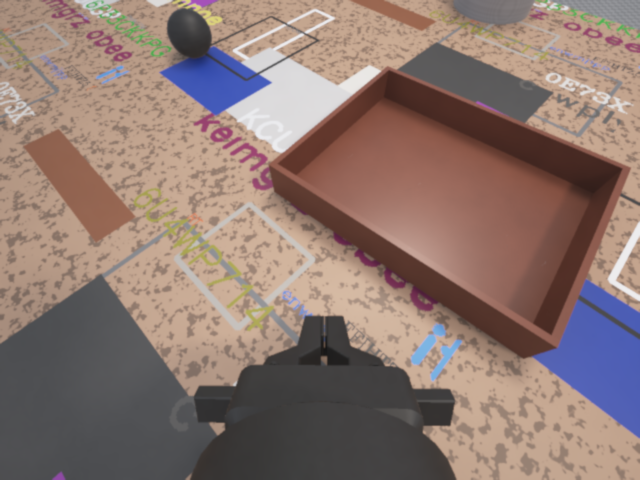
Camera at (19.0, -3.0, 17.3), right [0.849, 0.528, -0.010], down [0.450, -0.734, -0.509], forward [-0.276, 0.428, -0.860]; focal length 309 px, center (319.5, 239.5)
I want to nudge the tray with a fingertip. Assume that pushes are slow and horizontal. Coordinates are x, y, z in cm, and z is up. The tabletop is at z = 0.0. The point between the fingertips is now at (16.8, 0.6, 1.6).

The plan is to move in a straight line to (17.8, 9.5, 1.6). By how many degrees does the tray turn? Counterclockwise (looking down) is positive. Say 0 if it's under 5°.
0

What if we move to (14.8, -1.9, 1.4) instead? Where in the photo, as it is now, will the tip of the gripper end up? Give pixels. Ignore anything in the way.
(264, 348)

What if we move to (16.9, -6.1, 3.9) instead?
(226, 473)

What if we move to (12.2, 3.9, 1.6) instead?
(287, 237)

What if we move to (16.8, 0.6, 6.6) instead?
(324, 288)
